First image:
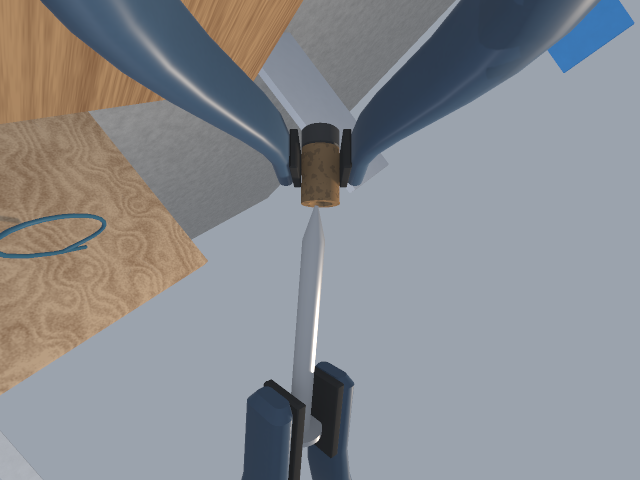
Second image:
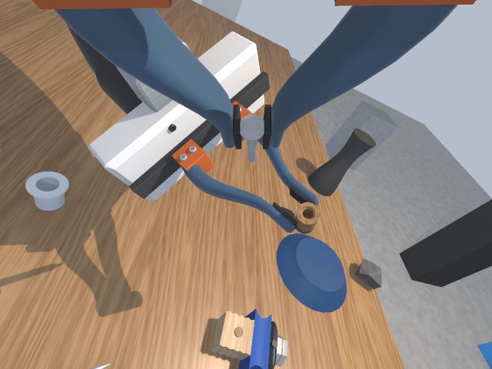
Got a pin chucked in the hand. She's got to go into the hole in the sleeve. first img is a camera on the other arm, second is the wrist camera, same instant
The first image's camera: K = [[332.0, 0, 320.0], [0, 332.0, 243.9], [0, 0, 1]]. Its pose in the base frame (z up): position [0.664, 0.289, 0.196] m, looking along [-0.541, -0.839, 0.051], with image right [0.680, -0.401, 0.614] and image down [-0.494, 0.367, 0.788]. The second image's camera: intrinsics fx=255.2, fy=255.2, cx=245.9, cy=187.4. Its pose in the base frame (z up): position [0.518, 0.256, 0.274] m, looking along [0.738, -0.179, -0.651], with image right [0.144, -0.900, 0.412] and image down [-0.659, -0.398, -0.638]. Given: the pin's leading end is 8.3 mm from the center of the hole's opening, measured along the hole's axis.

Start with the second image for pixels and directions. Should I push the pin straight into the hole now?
Not yet. Tilt the pin's back end 6° left and 13° to the far side, pivoting on its tip. Move the pin 29.2 mm right and 27.7 mm to the near side. Then guide it straight in.
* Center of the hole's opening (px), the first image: [320, 204]
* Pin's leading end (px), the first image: [316, 205]
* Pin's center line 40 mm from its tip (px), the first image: [301, 395]
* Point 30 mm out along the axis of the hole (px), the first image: [320, 300]
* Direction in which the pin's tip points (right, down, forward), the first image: [0.08, -0.98, -0.16]
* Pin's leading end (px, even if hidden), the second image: [251, 161]
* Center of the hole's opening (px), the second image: [307, 213]
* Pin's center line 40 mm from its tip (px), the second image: [252, 135]
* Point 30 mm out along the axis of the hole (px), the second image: [314, 193]
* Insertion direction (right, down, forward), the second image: [0.13, 0.37, 0.92]
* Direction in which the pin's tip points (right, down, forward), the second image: [0.02, 0.16, 0.99]
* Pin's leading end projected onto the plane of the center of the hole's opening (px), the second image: [253, 168]
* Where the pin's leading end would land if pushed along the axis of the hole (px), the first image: [316, 163]
